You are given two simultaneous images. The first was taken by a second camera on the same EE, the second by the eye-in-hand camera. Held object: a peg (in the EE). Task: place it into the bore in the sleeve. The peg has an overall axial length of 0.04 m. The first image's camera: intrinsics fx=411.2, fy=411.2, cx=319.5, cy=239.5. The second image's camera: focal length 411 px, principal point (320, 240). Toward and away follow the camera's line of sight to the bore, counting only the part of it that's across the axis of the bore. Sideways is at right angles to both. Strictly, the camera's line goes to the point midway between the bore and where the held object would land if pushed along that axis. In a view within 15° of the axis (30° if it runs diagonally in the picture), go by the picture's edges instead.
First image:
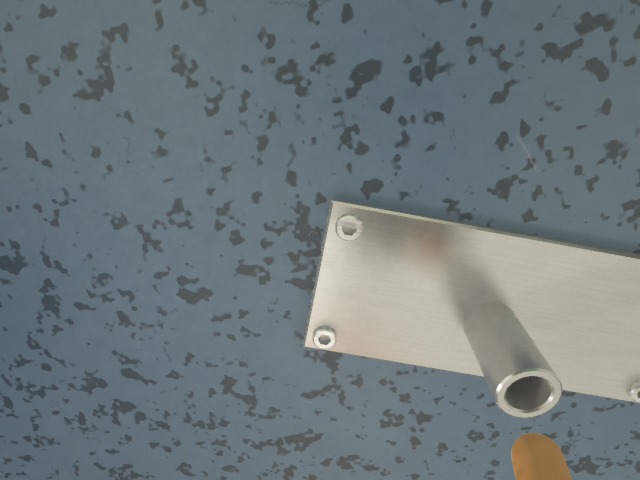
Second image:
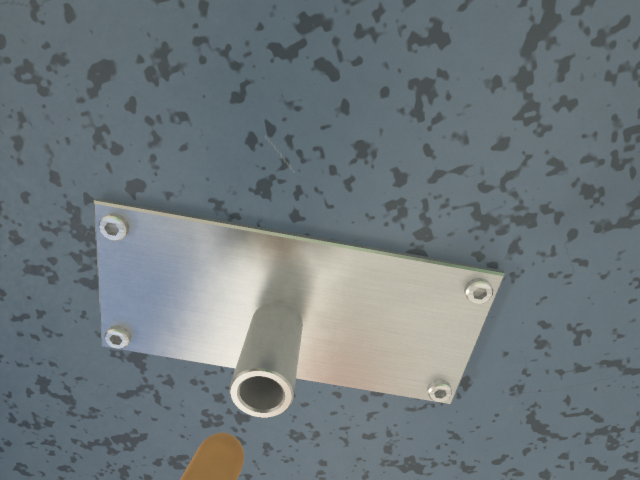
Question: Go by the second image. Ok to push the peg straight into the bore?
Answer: Not yet. Tilt the peg's rear end 10° right and 3° towards the camera, pivoting on its tip. Move the peg 3.9 mm right and 1.3 mm towards the camera. Then guide it straight in.
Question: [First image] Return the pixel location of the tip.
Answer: (531, 439)
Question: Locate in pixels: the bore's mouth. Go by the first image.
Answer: (529, 394)
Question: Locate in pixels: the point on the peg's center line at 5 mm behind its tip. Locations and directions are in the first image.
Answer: (538, 462)
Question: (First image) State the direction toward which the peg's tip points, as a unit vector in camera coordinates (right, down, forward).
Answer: [0.22, -0.40, 0.89]
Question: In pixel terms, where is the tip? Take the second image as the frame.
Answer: (229, 439)
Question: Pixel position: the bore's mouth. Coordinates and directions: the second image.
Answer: (261, 394)
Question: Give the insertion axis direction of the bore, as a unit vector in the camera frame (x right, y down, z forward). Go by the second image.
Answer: [0.04, -0.41, 0.91]
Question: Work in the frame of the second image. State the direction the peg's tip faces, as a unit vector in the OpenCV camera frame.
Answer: [0.22, -0.40, 0.89]
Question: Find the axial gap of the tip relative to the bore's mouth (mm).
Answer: 11.1 mm
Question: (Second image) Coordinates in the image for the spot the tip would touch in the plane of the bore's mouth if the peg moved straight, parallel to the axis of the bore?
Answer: (242, 395)
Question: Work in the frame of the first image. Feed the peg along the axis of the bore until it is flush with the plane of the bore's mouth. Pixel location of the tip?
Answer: (509, 395)
